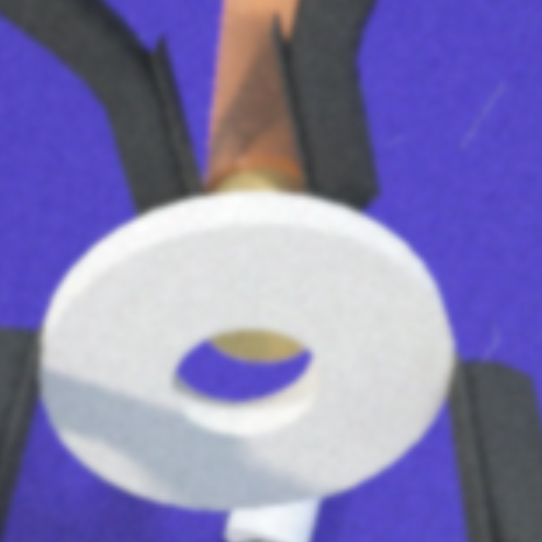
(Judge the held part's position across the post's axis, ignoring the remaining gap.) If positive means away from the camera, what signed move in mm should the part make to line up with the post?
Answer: -0.9 mm
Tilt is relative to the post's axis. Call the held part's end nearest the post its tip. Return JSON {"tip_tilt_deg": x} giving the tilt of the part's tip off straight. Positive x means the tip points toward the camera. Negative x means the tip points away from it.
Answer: {"tip_tilt_deg": -5}
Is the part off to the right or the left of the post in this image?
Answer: The left
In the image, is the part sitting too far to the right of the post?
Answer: No
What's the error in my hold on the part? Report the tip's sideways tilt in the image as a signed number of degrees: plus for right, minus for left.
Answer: -7°
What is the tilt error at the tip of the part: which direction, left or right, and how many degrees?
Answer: Left, 7°
